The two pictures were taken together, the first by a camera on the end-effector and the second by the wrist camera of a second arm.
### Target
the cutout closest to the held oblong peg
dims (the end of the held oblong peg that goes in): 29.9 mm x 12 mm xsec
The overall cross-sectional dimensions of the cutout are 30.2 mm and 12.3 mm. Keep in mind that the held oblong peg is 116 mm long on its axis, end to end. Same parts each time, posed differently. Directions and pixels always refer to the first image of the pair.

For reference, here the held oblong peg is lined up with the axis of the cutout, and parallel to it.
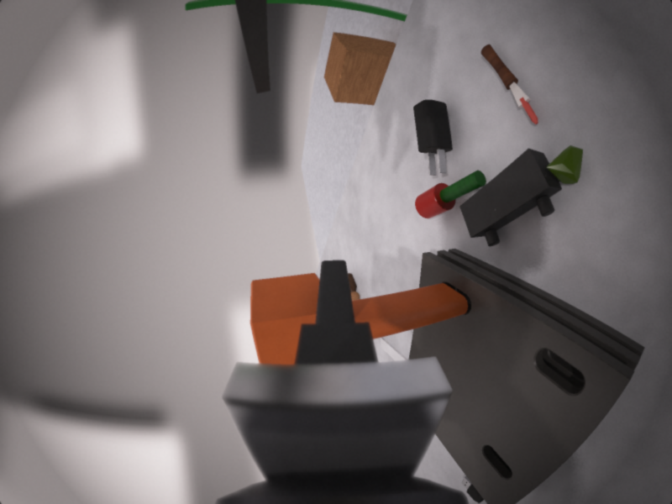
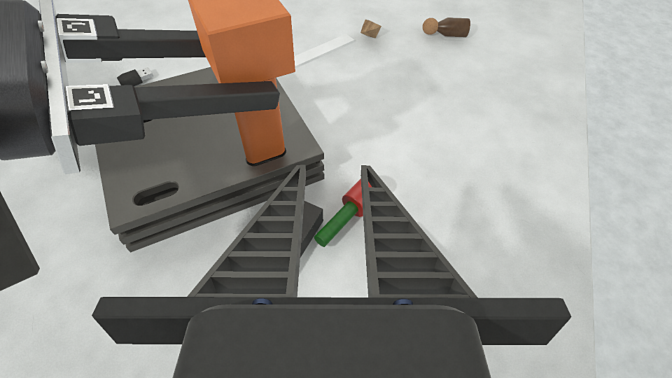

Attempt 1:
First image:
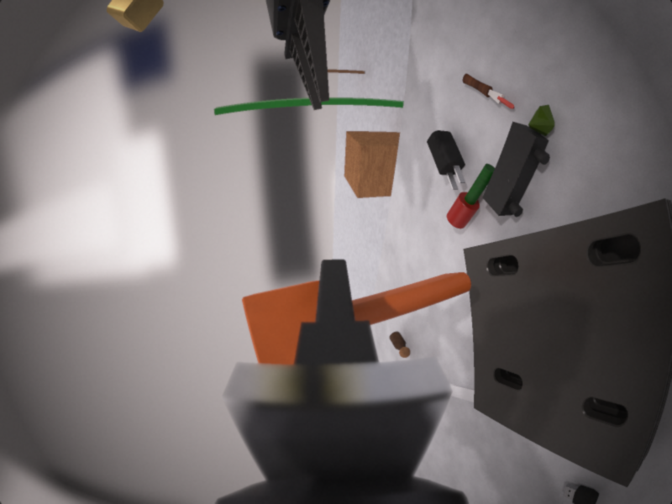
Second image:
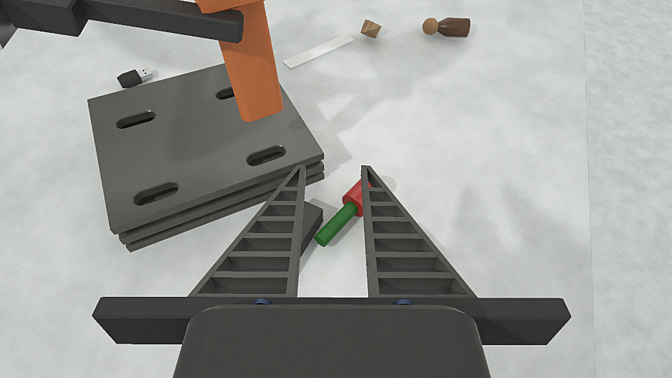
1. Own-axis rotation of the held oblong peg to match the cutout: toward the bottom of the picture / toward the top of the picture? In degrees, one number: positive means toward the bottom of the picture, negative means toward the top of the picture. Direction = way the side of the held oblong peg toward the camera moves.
0.1

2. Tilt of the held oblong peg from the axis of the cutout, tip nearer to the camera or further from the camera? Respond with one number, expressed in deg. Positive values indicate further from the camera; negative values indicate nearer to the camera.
1.3

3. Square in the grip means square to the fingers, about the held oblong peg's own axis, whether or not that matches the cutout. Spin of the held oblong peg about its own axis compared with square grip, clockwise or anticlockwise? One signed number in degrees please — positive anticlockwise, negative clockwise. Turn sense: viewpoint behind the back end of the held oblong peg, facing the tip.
24.8

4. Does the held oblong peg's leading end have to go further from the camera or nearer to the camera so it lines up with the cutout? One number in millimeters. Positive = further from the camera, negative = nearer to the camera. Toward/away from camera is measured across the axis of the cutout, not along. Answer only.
-4.6
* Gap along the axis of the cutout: 37.3 mm
